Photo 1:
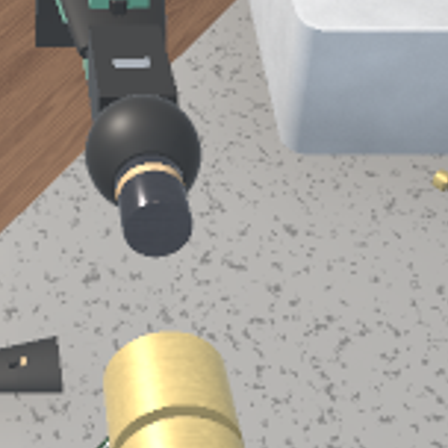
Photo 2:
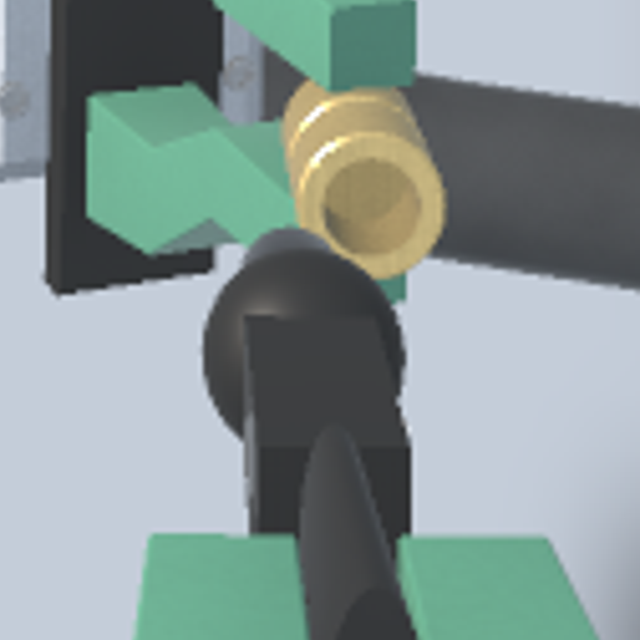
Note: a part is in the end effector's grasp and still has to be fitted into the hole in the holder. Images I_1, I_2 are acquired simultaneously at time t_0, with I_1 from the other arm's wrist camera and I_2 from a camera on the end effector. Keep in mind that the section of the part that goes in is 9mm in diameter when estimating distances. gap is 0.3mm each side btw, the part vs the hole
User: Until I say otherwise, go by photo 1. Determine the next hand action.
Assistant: Move the part 2 mm left and 9 mm away from the camera. Then push it straight in.
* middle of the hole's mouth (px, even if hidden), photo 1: (164, 376)
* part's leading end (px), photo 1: (158, 230)
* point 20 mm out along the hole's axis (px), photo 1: (143, 256)
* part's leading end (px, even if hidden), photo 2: (289, 275)
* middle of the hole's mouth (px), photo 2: (371, 207)
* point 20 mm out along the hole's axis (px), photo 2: (397, 292)
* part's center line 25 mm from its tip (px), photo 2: (312, 407)
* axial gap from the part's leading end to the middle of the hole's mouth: 15 mm
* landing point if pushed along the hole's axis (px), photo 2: (279, 215)
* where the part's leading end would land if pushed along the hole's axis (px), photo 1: (175, 317)
